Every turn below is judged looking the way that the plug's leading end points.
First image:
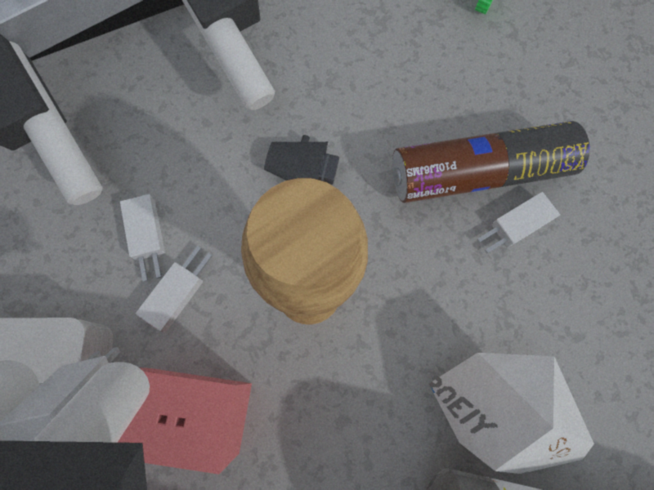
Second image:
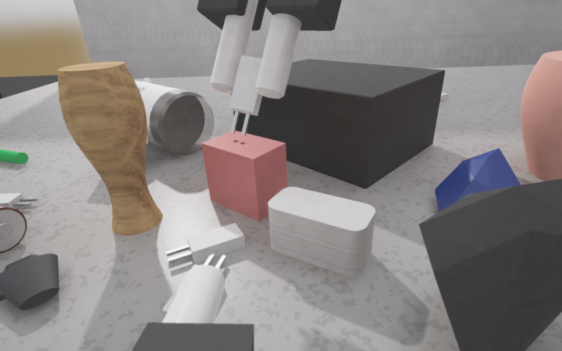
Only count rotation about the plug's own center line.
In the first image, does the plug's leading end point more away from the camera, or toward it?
away
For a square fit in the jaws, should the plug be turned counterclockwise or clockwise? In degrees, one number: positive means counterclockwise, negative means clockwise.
-15
